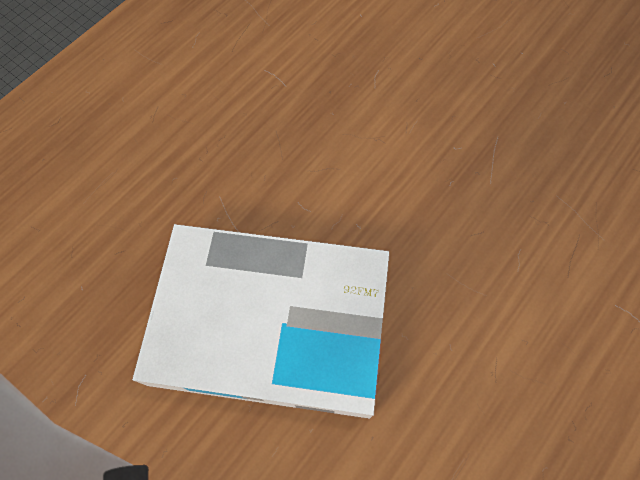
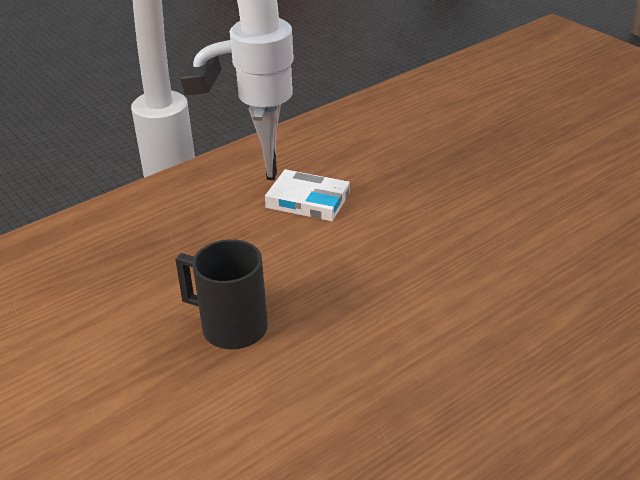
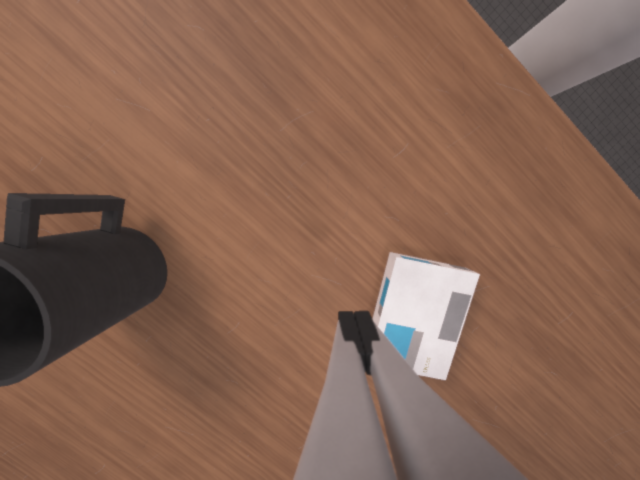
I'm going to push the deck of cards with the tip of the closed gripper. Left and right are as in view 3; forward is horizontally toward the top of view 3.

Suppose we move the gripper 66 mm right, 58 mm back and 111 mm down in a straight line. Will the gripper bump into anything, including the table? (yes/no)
yes
